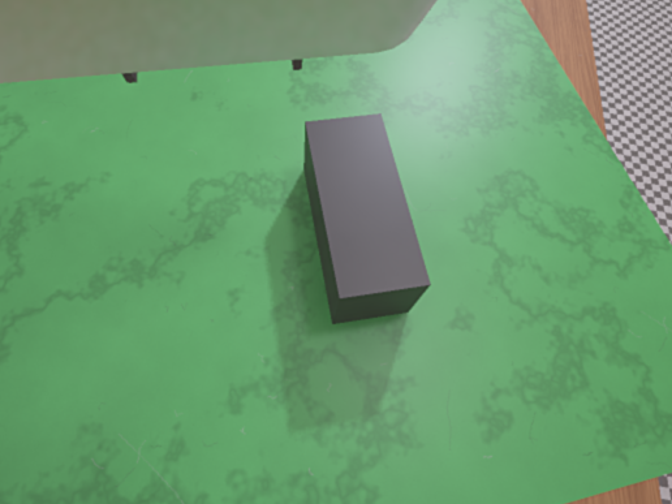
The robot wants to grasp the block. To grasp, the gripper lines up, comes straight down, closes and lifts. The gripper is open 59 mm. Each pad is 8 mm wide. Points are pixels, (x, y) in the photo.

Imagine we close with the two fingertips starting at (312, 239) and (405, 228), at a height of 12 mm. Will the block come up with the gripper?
Yes.
